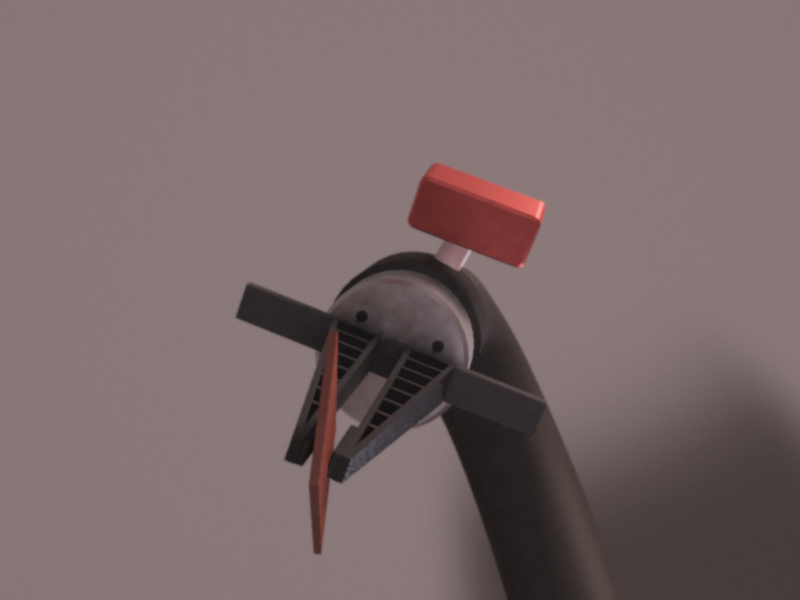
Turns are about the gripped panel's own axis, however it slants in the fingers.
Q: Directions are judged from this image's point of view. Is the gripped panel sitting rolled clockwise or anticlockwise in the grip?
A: anticlockwise
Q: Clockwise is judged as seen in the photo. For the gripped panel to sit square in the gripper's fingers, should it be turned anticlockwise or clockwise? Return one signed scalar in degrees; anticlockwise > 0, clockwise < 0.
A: -17
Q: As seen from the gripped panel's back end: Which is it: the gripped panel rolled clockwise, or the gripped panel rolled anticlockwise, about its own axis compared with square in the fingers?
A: clockwise
